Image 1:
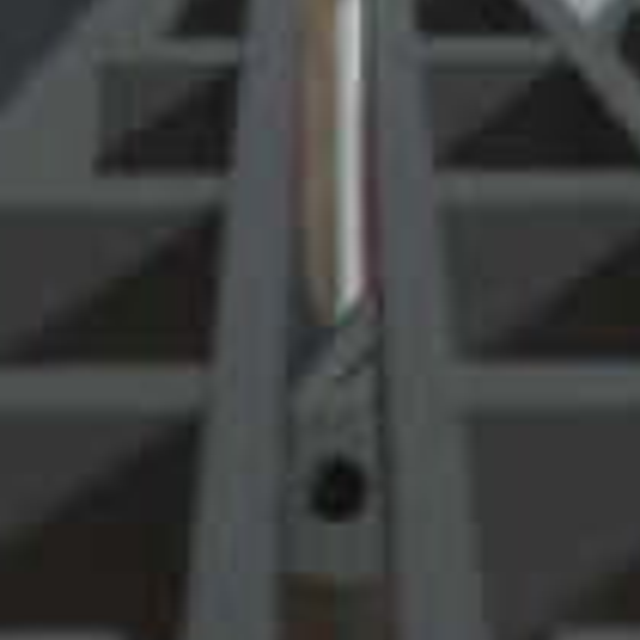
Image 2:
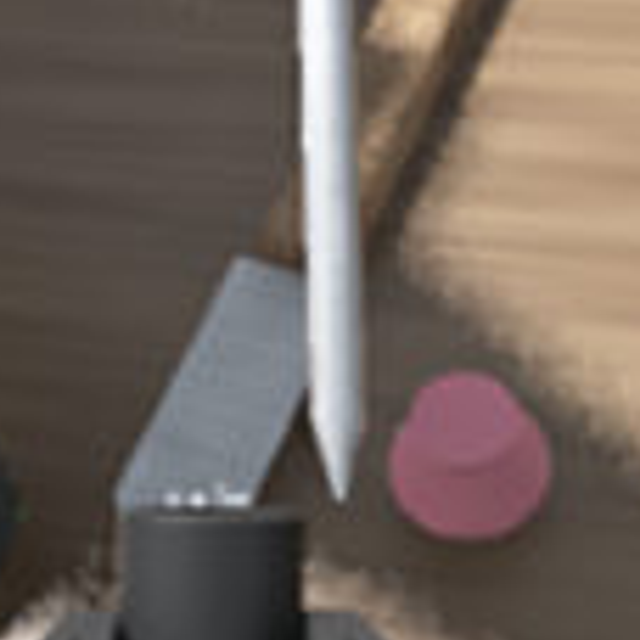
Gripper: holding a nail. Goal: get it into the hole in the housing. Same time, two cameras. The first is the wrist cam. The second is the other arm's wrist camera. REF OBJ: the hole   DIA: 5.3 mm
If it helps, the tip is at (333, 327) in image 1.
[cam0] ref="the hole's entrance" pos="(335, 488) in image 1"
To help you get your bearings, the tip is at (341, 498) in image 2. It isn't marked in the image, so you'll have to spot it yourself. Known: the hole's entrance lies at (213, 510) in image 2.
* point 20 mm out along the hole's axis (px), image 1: (331, 339)
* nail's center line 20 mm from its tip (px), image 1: (332, 183)
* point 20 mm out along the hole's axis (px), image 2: (215, 251)
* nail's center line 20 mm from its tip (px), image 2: (333, 223)
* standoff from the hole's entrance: 1.5 mm
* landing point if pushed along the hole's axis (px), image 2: (341, 519)
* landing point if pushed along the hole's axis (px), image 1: (333, 338)

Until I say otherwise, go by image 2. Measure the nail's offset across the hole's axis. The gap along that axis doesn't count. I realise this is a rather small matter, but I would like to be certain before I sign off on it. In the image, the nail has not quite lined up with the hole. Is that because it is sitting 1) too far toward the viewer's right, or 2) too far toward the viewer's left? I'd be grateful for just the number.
1

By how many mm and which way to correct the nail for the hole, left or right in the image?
9.6 mm left

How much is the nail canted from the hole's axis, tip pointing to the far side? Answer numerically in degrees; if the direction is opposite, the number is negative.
-1

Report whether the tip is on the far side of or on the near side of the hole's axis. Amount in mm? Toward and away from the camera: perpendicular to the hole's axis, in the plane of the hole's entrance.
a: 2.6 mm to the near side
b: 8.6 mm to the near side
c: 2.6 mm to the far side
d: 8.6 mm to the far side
b

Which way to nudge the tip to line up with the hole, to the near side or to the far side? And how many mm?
8.6 mm to the far side

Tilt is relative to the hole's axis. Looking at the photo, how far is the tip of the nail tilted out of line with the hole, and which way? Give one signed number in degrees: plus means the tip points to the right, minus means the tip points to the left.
2°

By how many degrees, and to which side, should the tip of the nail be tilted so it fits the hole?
2° to the left
